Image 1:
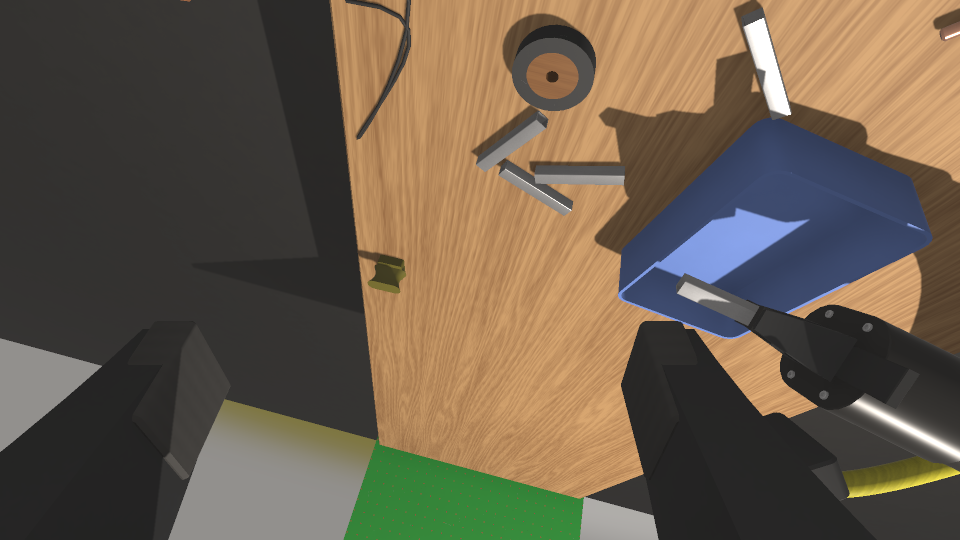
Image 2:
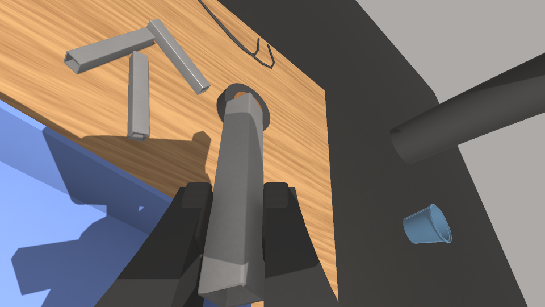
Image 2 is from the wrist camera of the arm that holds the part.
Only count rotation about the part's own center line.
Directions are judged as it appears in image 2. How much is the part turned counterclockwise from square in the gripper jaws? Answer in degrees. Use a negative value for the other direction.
25
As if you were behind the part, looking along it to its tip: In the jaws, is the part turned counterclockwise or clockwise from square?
Counterclockwise
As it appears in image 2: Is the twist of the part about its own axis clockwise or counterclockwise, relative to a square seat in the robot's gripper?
Counterclockwise
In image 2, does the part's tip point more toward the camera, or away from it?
Away
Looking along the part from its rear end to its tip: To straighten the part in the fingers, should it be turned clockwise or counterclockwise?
Clockwise
